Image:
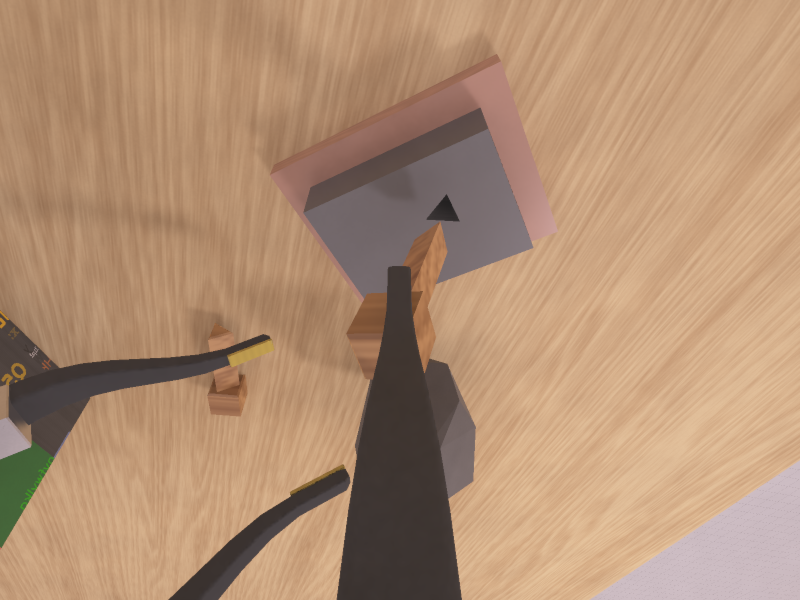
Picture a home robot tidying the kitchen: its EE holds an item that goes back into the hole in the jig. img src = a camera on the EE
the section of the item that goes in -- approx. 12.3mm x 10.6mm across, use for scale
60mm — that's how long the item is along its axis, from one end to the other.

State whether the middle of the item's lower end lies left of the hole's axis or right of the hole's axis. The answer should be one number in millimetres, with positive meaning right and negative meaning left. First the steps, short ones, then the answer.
Tip at (434,236), hole at (444,211)
Gap along the axis ≈ 12.9 mm
Pushed straight in, it lands at (432,216)
Its miss has a component of 12.0 px left
Scale that way ≈ 2.75 px/mm
Offset = 12.0 / 2.75 = 4.4 mm
Answer: -4.4

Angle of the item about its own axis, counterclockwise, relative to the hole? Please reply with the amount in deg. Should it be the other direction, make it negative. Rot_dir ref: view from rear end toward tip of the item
-11

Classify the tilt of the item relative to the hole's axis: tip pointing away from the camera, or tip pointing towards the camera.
Away

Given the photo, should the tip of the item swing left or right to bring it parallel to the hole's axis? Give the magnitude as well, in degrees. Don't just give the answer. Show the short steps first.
Tip at (434,236)
30 mm back along its center line: (413,288)
If it were straight, that would be at (440,292)
The difference has a component of 26.4 px left
At about 3.32 px/mm, that's 26.4 / 3.32 = 8.0 mm
Its rear end leans asin(8.0 / 30) = 15° that way, so its tip points right
Answer: 15° left

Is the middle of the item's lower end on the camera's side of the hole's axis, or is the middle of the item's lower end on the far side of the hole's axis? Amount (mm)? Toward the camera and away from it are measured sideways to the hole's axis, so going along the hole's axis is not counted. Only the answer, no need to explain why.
1.4 mm to the far side
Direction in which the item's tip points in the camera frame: [0.27, -0.61, 0.74]
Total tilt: 16°
